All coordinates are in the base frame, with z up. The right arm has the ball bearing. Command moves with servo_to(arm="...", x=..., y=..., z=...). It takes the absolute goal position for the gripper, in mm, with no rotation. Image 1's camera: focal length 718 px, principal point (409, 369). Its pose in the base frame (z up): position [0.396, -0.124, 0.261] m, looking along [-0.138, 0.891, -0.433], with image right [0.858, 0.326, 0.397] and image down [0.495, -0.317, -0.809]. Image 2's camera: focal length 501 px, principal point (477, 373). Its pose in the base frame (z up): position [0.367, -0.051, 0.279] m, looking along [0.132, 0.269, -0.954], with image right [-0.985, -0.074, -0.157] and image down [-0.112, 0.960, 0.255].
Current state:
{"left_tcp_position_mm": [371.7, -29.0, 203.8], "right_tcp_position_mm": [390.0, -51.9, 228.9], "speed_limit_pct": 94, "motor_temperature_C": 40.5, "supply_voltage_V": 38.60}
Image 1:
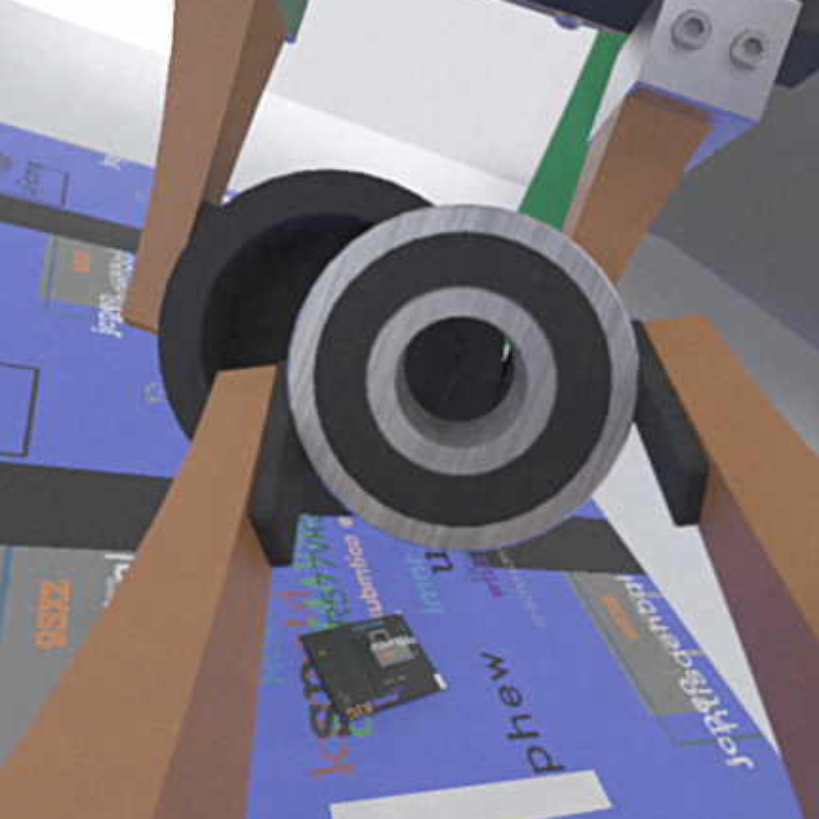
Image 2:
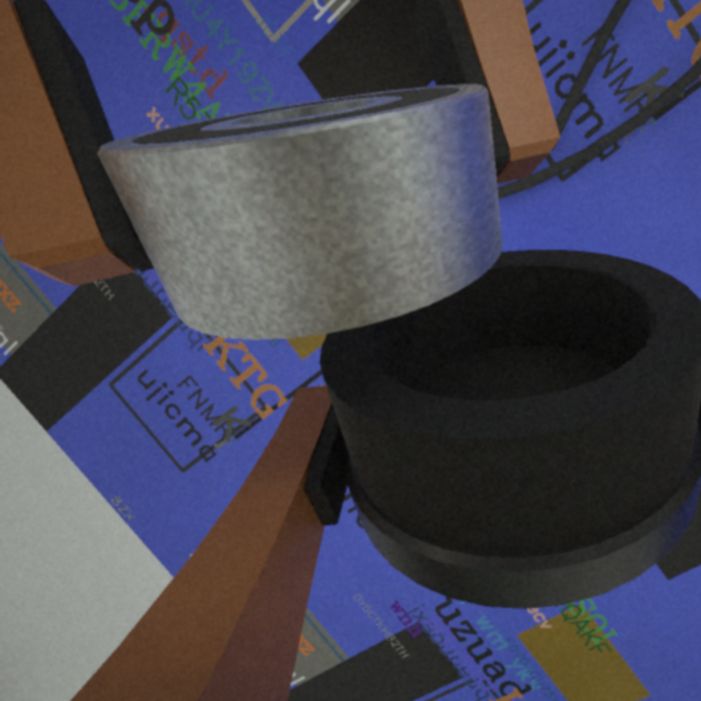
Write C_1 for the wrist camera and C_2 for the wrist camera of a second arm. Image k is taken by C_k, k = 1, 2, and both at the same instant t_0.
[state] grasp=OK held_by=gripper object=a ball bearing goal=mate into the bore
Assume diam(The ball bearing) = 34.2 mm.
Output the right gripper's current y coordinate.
-51.9
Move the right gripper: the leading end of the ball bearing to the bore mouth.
servo_to(arm="right", x=372.8, y=-46.2, z=219.5)
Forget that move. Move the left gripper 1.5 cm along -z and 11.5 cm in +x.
servo_to(arm="left", x=486.7, y=-29.0, z=188.8)
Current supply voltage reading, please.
38.60 V
